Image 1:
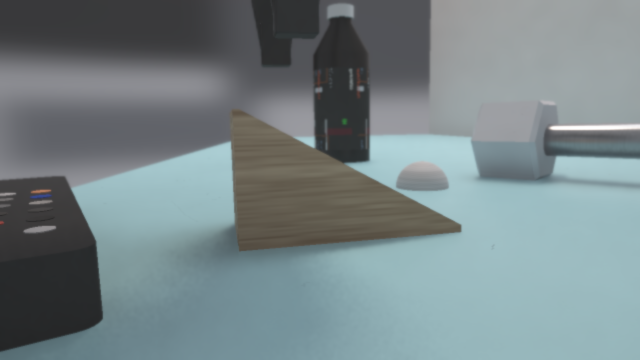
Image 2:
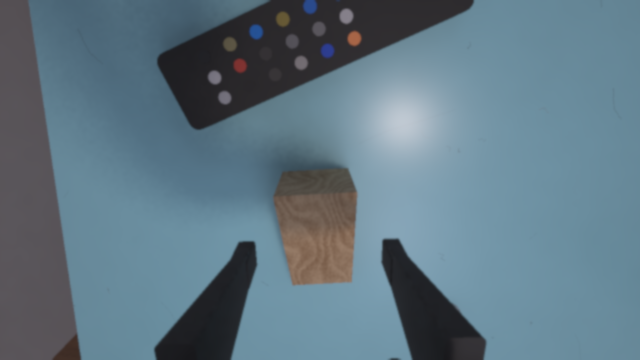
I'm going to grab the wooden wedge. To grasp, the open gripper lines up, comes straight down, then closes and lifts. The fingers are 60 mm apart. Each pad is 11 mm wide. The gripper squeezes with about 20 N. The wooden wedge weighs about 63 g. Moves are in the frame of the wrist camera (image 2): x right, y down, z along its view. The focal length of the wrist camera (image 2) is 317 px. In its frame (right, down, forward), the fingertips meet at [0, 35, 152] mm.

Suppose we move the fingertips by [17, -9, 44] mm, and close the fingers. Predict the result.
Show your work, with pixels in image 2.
Open fingertips: [298, 222] and [395, 220]
Their height above the table: 28 mm
Way in: a finger hits the wooden wedge at [285, 221].
Answer: A finger hits the wooden wedge on the way in.

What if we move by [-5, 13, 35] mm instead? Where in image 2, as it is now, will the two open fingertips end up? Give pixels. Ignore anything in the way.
[260, 262] and [361, 260]

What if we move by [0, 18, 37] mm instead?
[268, 268] and [369, 266]

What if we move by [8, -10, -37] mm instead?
[257, 250] and [423, 247]

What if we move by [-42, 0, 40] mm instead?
[200, 238] and [299, 236]
